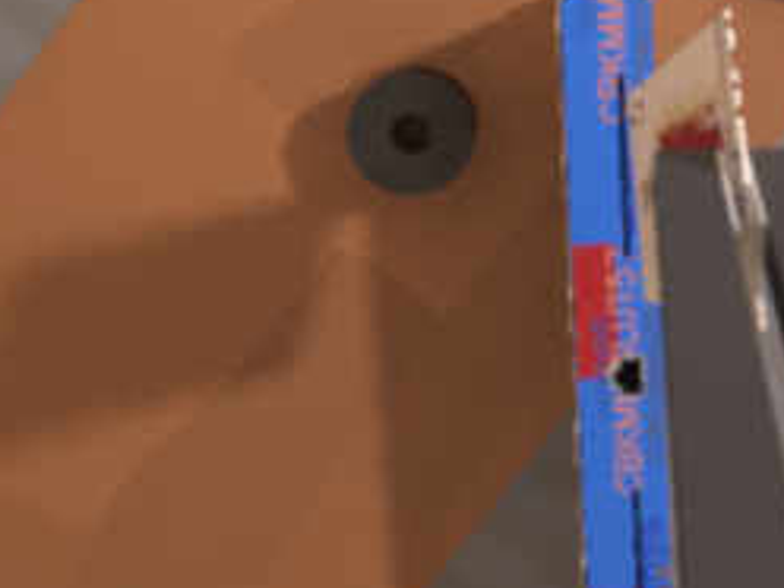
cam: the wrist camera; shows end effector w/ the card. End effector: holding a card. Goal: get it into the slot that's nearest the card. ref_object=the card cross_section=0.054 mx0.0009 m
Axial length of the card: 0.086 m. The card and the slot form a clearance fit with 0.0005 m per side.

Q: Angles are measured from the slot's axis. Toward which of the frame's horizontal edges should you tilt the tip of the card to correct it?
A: Toward the top edge
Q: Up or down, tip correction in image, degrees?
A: Up 18°
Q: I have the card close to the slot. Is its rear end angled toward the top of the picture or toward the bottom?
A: Top
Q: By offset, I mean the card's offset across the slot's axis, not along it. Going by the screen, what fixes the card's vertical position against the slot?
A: Bring it higher
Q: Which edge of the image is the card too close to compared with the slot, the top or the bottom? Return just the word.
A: bottom
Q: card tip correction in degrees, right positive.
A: 6
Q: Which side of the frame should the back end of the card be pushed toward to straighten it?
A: Left
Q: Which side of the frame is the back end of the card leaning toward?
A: Right
